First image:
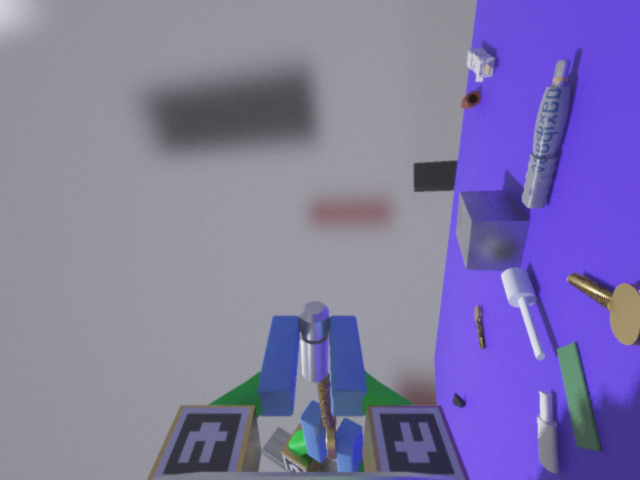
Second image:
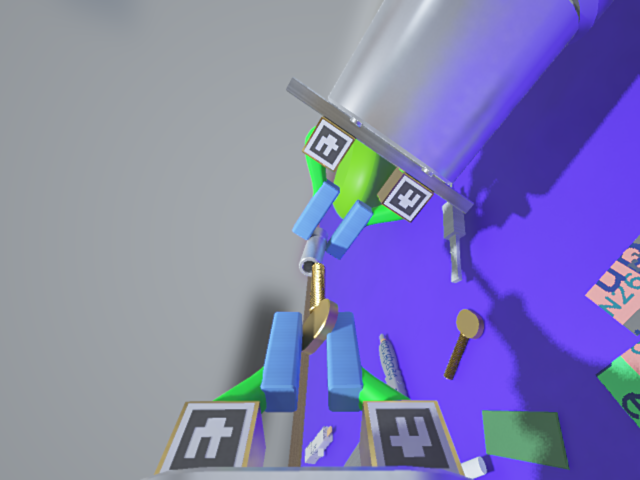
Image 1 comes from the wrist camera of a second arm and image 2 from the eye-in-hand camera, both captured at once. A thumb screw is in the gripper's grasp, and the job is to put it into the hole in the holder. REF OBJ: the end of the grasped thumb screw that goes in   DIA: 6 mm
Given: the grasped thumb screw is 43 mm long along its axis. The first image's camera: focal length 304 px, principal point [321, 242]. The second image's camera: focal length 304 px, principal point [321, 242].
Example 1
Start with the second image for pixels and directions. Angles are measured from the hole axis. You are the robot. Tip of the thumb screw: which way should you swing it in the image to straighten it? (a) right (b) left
a

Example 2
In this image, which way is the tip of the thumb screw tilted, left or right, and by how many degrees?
Left, 6 degrees

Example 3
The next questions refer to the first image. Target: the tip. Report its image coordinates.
[323, 377]

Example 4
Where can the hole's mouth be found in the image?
[315, 371]

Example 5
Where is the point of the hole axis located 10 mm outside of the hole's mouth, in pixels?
[315, 386]

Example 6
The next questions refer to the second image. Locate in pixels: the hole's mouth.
[310, 267]

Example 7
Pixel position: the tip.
[318, 268]

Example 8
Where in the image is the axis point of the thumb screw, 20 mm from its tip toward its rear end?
[318, 296]

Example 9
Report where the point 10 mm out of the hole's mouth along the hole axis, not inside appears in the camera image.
[306, 280]

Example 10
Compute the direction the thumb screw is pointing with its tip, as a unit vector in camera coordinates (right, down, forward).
[0.01, -0.46, 0.89]

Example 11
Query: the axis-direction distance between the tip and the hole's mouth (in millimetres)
0.5

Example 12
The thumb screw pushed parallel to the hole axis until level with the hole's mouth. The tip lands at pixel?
[318, 267]

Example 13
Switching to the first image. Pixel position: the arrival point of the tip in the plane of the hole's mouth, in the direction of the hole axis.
[323, 376]
